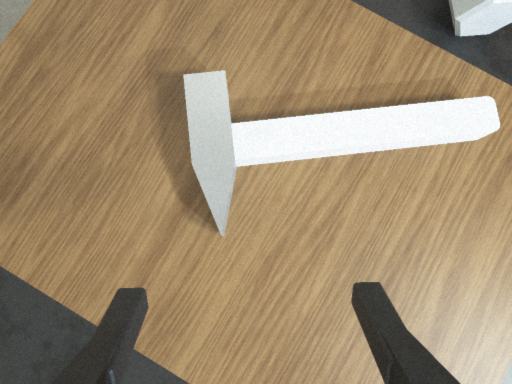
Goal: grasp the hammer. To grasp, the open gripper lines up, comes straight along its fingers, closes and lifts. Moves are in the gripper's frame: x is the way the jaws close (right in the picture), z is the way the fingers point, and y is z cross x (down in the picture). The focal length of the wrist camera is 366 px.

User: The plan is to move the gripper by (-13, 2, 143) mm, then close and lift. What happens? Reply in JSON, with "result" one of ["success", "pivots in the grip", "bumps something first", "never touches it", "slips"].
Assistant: {"result": "success"}
